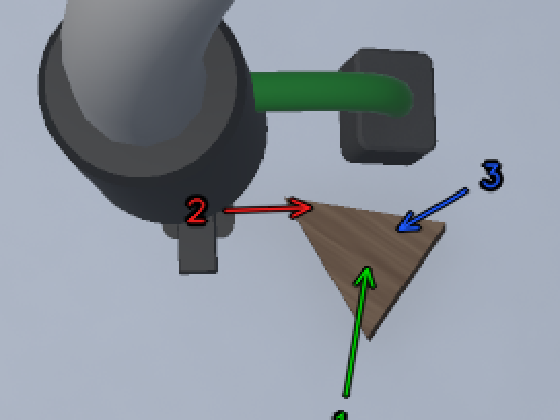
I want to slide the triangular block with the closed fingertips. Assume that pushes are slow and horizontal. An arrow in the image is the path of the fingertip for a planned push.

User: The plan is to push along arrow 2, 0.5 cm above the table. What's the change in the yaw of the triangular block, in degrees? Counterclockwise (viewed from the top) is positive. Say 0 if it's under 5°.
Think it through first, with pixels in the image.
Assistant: The push goes from (225, 210) to (308, 207).
In the image, it goes mostly right.
The center of mass is at (366, 255).
The push's line passes above the center of mass.
Pushing right, above the center of mass, turns it clockwise.
Answer: -11
